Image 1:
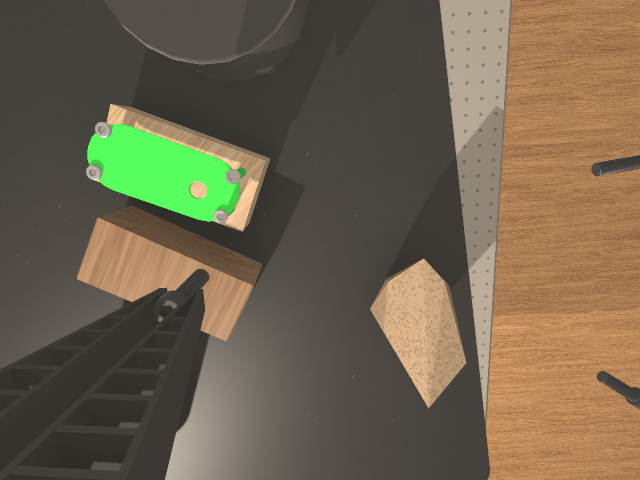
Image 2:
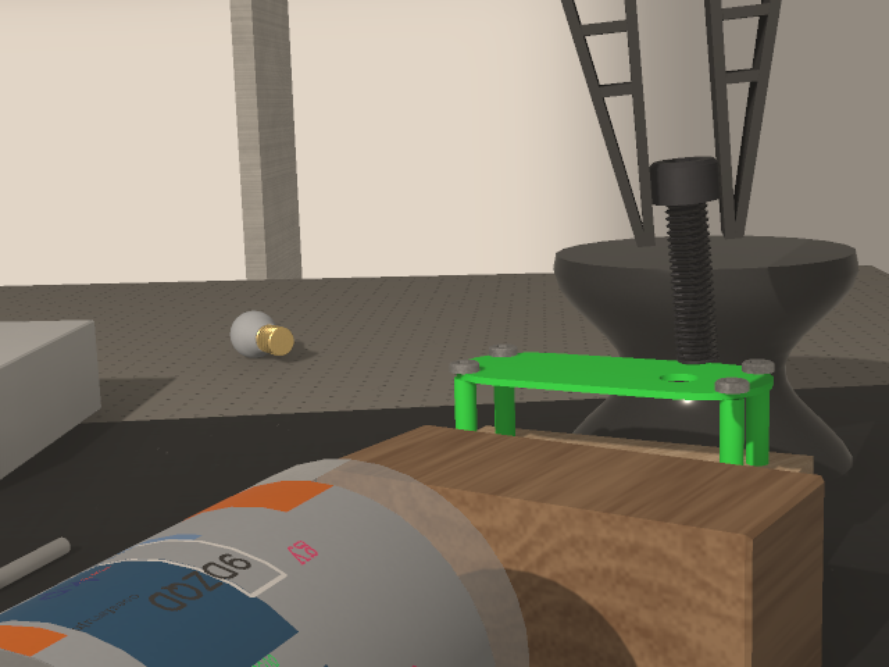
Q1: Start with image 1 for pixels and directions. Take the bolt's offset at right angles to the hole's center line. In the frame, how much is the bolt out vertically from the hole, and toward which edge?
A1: 39.4 mm, toward the bottom edge

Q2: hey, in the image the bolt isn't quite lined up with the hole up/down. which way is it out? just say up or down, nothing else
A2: down

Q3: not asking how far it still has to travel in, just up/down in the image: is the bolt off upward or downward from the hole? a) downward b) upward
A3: a

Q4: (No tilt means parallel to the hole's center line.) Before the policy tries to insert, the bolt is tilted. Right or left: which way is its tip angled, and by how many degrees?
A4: Right, 4.2 degrees

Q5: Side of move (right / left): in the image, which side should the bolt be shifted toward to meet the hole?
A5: Left

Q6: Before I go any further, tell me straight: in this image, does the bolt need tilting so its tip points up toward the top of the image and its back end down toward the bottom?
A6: No

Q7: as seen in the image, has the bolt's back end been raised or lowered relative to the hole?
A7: it's been lowered.

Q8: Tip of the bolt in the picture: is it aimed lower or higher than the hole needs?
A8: higher
